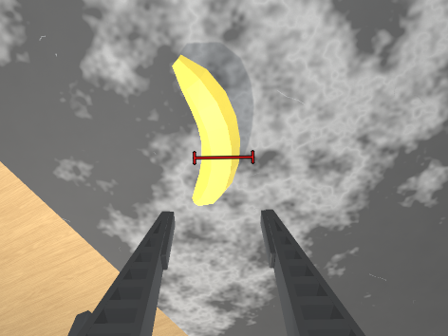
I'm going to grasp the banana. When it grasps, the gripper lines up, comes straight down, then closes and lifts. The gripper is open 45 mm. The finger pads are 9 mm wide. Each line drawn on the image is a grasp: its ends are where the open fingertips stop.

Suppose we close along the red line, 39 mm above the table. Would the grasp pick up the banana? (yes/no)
no
